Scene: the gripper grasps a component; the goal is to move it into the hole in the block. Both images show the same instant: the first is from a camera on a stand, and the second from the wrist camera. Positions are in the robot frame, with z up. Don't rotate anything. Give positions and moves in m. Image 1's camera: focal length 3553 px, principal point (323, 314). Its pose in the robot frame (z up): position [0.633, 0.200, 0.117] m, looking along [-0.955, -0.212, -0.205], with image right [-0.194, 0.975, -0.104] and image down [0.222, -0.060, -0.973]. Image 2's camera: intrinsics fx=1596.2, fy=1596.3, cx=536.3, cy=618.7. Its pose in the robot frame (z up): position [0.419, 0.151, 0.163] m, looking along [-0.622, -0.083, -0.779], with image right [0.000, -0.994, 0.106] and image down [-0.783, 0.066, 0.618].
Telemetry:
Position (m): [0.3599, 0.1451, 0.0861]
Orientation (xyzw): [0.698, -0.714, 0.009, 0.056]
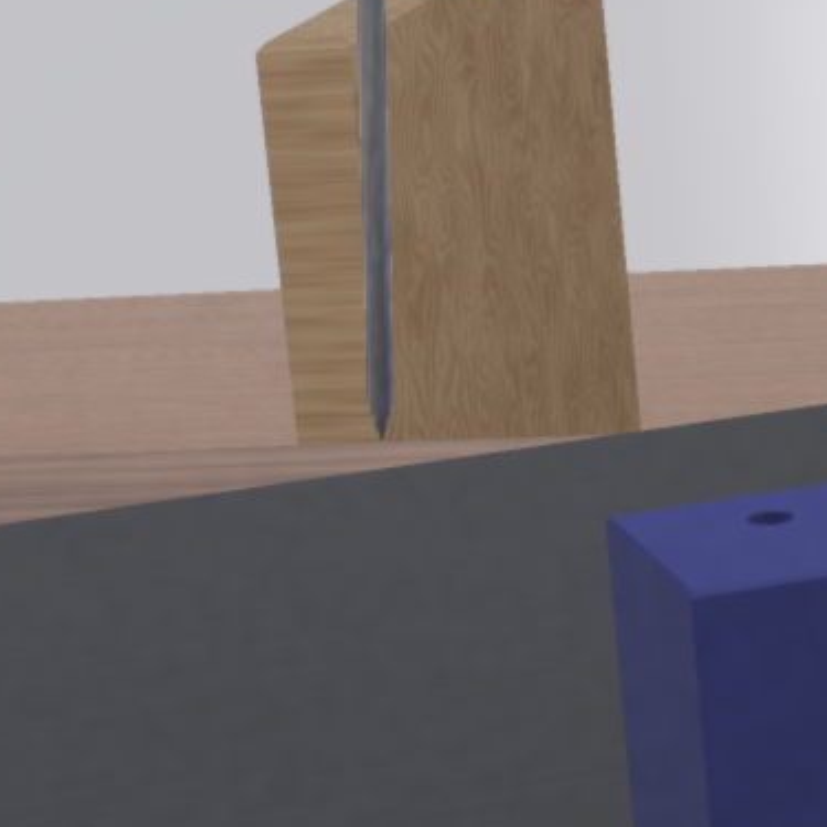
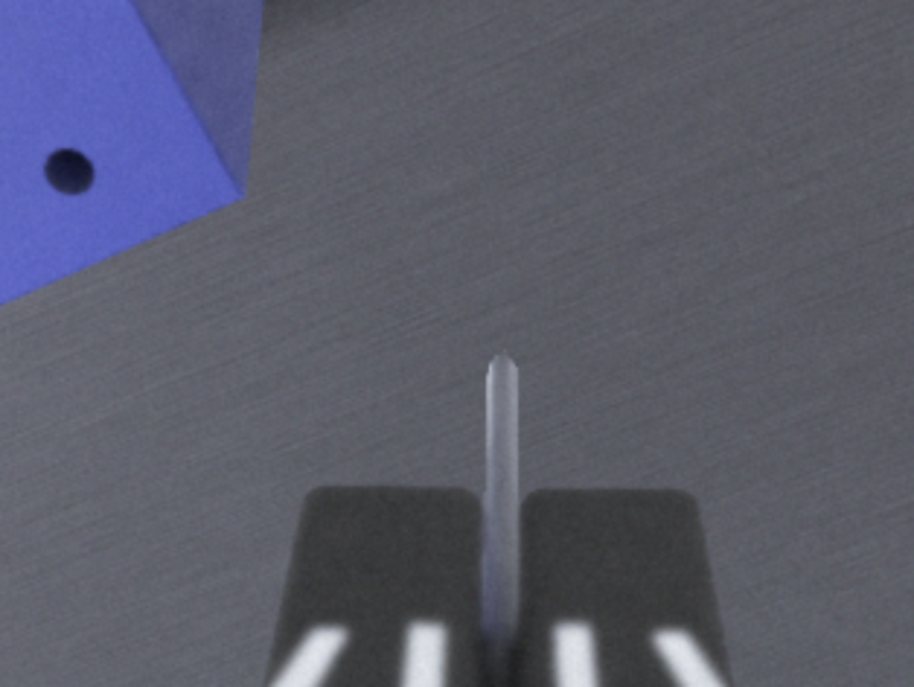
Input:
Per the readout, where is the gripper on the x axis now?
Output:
0.3599 m
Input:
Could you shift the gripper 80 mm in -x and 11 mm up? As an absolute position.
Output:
[0.2799, 0.1451, 0.0971]
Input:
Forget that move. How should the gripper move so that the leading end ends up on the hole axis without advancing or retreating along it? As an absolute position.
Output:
[0.3753, 0.1780, 0.0861]
